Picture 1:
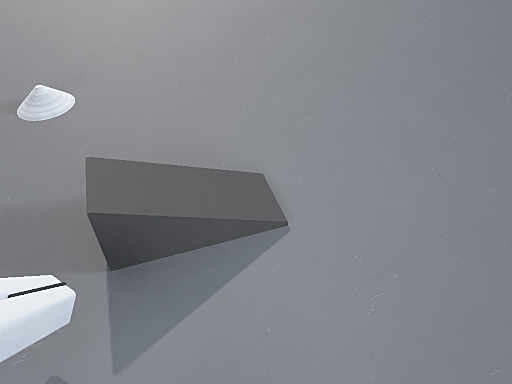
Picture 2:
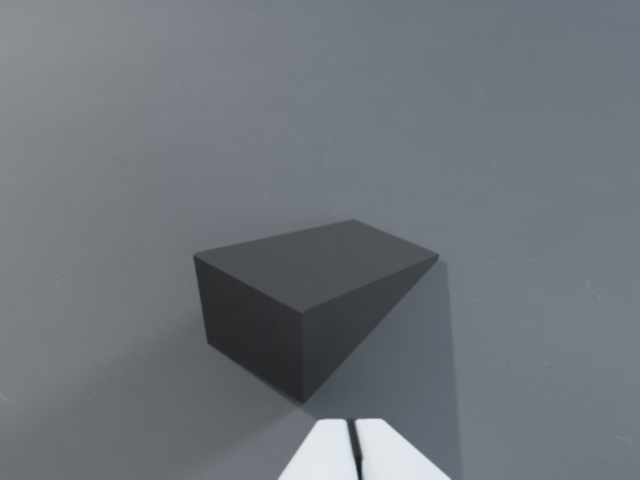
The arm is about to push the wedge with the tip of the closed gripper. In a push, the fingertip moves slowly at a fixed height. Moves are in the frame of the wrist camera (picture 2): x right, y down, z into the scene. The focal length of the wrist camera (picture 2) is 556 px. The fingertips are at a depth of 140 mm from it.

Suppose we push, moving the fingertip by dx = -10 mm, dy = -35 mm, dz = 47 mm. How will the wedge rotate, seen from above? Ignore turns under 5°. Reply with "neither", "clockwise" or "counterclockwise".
clockwise
